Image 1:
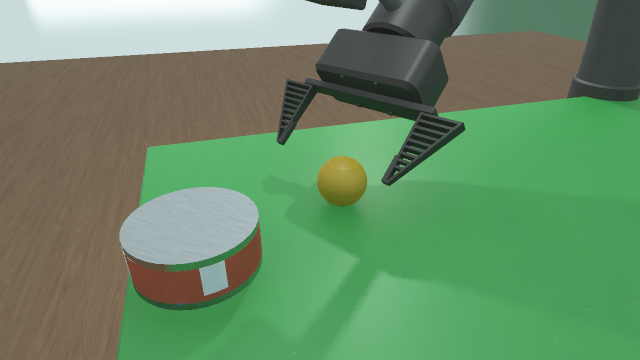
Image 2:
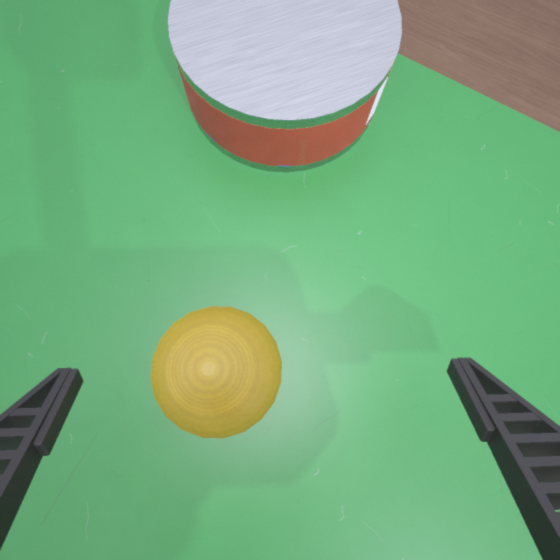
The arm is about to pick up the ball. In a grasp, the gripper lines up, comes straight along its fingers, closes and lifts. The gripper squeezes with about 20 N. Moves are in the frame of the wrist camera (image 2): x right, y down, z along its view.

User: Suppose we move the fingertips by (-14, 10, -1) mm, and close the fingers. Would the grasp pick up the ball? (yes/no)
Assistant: no
